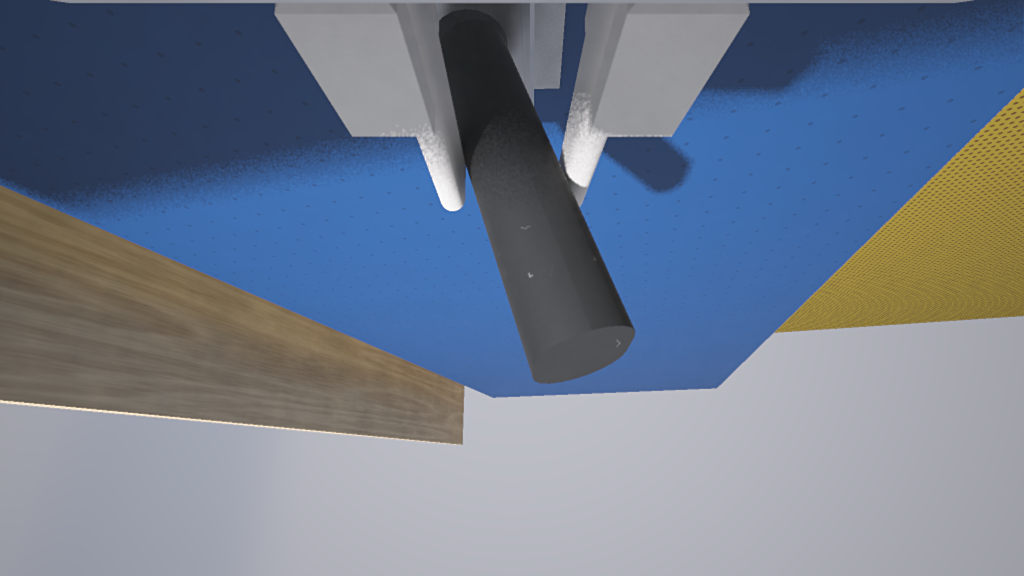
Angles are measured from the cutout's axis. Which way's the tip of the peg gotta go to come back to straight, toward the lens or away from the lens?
Toward
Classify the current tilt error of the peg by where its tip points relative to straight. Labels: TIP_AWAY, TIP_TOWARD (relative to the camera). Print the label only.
TIP_AWAY
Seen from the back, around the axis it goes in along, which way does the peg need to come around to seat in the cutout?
Counterclockwise
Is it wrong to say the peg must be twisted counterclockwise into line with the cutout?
No
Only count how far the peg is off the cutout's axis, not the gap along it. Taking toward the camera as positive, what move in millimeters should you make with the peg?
1.4 mm
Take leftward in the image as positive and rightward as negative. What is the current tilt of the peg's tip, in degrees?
15°
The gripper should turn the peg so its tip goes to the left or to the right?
So the tip goes to the right.
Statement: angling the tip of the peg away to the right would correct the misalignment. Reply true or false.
true
